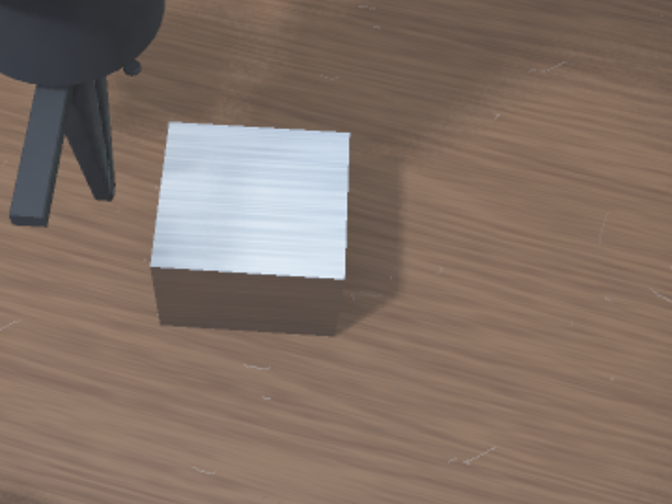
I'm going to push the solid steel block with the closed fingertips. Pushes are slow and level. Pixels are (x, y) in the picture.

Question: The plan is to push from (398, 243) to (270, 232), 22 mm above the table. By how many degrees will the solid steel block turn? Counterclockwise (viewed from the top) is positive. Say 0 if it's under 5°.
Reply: 0
